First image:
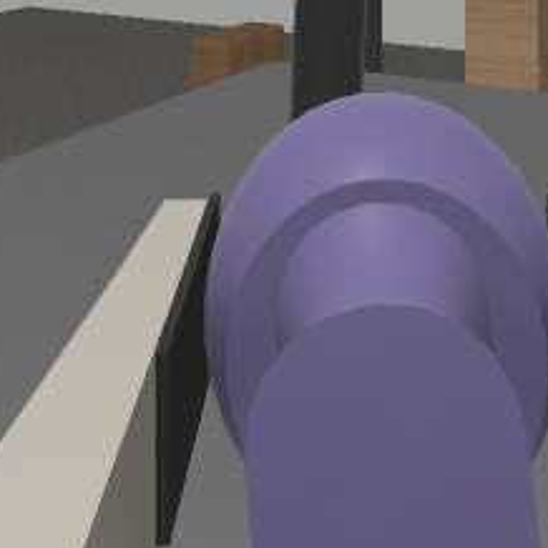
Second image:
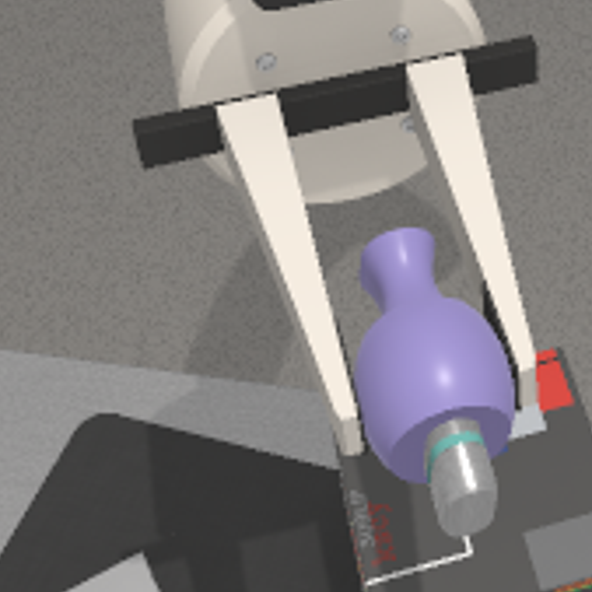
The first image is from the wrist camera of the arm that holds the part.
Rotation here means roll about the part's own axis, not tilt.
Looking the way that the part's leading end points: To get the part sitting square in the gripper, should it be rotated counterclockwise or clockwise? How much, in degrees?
clockwise, 7°
